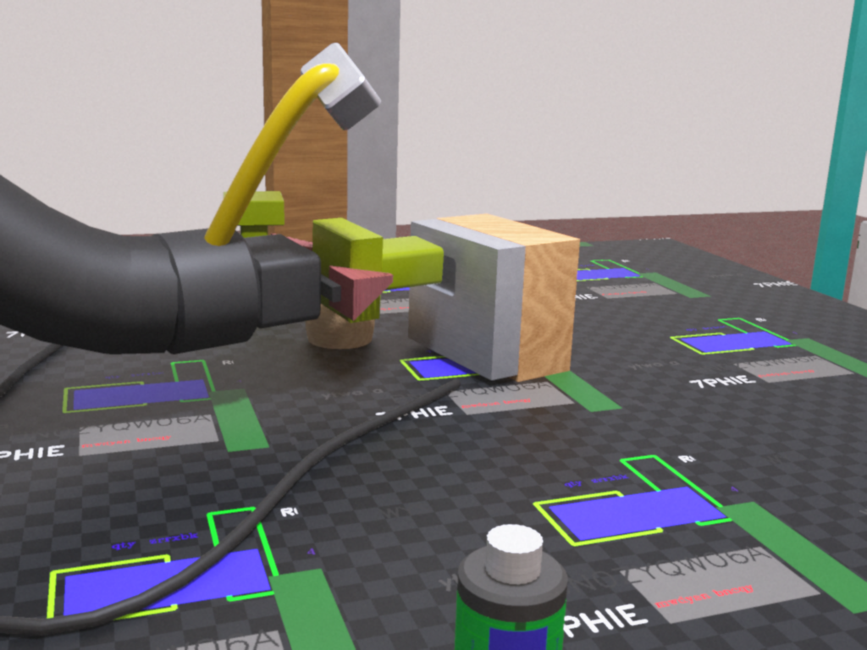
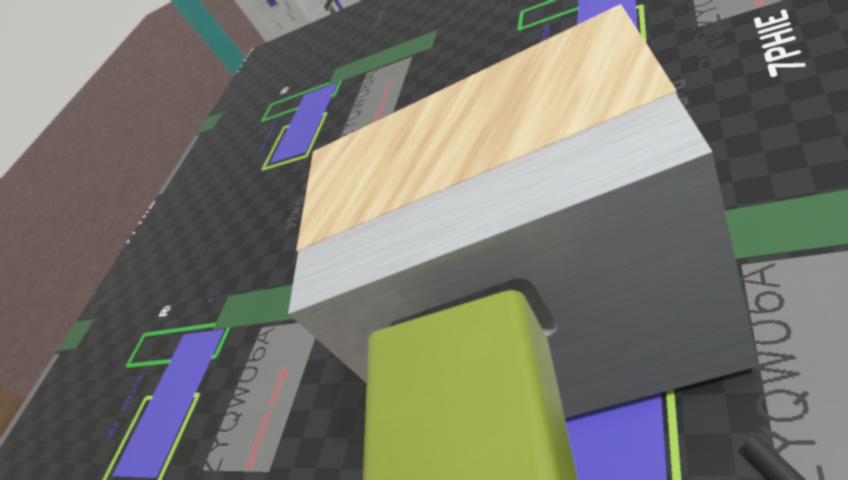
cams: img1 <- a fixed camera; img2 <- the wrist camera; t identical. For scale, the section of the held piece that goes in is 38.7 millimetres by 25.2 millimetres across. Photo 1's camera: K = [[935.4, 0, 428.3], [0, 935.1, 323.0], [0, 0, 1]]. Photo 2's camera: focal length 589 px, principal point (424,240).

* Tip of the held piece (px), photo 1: (427,259)
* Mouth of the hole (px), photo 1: (439,272)
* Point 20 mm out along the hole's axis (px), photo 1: (414,275)
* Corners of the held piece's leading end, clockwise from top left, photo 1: (412,234), (443,248), (441,284), (411,269)
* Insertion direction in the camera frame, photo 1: [0.84, -0.14, 0.53]
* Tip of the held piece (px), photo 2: (459,341)
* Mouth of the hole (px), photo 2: (473,328)
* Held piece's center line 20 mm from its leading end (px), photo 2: (466,417)
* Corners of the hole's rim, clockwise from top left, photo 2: (382,325), (526,274), (561,331), (429,373)
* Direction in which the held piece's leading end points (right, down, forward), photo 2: [-0.03, -0.70, 0.71]
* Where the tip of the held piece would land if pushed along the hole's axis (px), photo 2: (456,307)
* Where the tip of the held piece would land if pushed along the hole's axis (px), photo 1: (439,257)
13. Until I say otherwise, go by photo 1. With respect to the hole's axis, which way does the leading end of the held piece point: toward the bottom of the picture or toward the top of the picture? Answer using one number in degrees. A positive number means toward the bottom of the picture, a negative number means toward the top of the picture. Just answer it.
0
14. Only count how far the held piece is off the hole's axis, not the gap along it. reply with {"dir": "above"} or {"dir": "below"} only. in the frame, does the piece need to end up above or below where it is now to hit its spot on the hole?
{"dir": "below"}
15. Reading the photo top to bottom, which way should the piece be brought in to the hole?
Toward the bottom
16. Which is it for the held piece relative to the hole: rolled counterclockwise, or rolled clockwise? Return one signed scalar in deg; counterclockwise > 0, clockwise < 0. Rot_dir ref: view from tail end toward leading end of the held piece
-3
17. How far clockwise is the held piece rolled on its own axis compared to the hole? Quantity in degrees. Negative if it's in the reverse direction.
3
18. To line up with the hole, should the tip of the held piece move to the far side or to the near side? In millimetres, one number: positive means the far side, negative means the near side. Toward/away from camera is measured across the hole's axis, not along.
2.5
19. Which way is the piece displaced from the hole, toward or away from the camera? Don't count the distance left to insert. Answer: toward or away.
toward
